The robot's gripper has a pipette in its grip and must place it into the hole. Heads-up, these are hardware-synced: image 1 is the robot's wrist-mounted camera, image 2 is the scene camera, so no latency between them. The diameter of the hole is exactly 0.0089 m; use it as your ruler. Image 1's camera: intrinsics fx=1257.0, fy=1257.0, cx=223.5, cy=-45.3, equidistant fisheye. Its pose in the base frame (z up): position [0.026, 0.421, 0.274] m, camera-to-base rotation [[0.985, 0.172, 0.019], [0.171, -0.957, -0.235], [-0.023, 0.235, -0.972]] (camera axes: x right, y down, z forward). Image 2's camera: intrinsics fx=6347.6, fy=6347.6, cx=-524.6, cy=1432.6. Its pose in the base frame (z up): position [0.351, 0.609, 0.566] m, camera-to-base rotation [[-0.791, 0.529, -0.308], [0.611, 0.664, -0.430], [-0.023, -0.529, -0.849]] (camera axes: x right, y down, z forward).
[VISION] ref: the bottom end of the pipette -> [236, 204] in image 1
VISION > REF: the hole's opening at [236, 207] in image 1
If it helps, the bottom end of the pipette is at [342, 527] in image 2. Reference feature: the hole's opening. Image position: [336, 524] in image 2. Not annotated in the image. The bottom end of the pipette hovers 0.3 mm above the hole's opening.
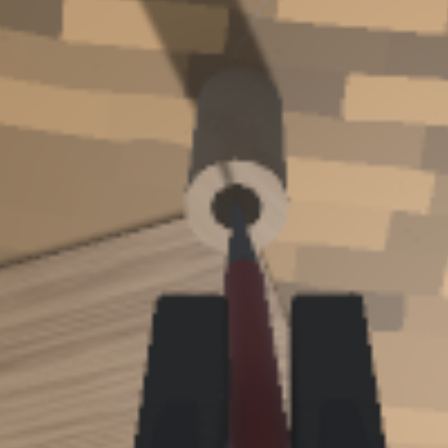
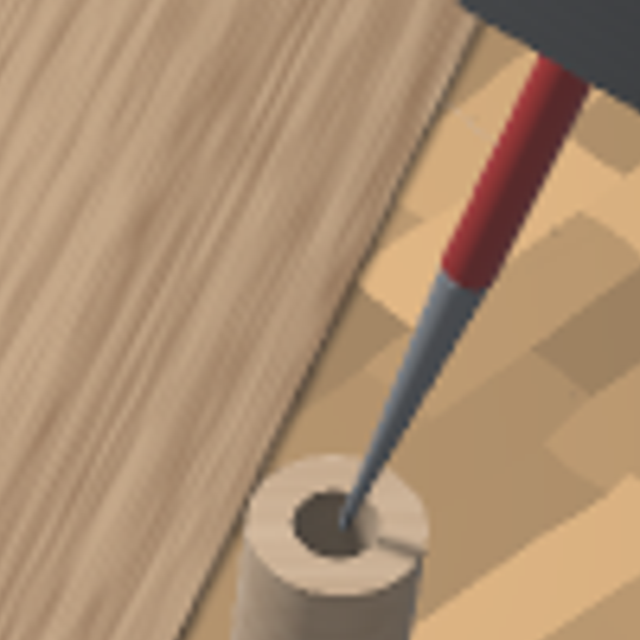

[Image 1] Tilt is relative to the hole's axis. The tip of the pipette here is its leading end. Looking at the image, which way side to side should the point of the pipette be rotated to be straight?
Right
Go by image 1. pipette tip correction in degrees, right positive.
2
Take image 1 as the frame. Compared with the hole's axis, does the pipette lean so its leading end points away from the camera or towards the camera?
Away
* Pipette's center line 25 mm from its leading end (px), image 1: [239, 238]
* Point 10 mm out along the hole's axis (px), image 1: [235, 232]
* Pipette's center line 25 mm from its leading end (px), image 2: [406, 396]
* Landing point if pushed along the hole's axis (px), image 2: [342, 528]
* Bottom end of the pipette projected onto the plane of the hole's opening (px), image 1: [236, 203]
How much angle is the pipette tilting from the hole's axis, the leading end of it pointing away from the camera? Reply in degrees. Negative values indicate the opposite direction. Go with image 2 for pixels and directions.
+8
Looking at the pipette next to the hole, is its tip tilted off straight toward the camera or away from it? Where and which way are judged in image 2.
Its tip is tilted off away from the camera.
